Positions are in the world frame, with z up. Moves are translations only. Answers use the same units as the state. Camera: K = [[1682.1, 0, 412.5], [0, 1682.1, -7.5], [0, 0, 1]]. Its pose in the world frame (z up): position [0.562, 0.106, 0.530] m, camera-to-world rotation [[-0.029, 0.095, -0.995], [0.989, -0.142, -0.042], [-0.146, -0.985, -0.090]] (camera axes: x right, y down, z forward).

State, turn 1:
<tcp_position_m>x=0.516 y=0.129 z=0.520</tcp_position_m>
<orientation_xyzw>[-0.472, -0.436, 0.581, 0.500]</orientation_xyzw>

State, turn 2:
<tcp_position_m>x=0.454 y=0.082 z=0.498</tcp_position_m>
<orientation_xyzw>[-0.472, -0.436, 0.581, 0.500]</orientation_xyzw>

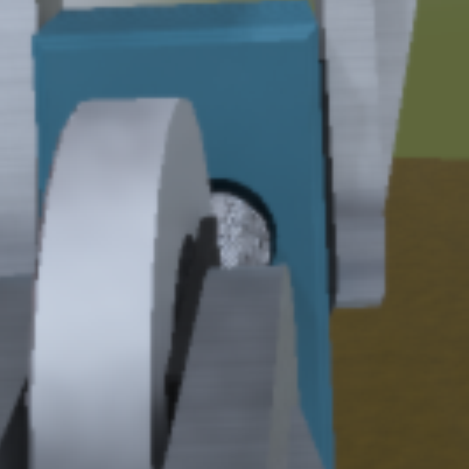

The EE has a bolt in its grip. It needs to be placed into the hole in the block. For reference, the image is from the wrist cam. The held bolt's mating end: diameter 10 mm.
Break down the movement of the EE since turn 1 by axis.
x=-0.062 y=-0.047 z=-0.022
